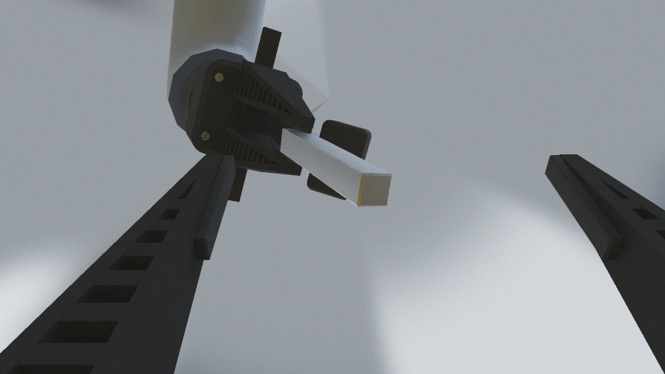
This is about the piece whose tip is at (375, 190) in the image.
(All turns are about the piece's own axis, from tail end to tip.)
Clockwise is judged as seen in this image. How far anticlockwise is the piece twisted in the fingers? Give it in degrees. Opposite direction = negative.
10
